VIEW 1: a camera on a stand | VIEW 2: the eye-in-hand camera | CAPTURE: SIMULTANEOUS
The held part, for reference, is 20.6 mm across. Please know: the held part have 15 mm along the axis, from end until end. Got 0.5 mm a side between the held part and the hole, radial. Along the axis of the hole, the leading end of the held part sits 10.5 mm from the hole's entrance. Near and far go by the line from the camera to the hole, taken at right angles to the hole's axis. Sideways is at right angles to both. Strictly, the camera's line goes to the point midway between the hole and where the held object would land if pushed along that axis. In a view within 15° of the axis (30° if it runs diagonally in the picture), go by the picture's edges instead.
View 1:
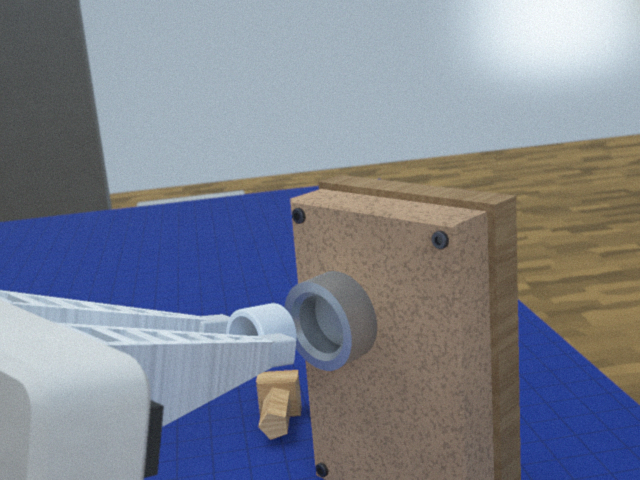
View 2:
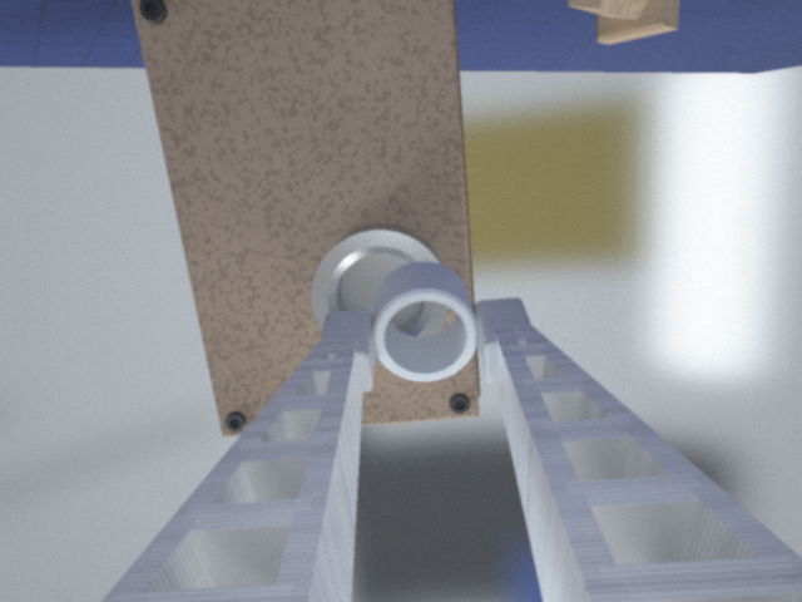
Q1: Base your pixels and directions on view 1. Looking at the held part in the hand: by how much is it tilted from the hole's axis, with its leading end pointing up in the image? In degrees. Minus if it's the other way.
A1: -9

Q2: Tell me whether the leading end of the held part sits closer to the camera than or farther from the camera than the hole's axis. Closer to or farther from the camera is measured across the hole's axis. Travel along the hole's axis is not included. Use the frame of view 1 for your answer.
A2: Farther

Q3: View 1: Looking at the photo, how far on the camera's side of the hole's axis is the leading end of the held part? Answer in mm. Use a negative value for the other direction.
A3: -9
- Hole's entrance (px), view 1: (316, 326)
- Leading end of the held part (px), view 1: (276, 332)
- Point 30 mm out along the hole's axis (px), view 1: (254, 356)
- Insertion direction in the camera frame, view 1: [0.69, -0.26, 0.68]
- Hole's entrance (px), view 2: (380, 299)
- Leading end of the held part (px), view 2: (422, 305)
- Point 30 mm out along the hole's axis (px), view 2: (371, 341)
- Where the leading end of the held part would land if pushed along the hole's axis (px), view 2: (421, 293)
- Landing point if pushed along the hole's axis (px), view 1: (297, 322)

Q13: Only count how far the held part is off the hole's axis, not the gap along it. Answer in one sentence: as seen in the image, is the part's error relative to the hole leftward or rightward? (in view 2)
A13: Its error is rightward.

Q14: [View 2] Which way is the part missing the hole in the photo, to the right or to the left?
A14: It's missing it to the right.

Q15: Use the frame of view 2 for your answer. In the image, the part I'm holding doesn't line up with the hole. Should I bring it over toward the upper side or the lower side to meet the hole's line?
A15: lower

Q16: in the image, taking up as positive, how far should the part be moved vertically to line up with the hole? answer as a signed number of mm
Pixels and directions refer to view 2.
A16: -2 mm

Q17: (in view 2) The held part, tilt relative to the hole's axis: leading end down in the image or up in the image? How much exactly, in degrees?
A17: Up, 10 degrees

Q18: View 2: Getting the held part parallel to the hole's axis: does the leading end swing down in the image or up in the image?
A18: Down
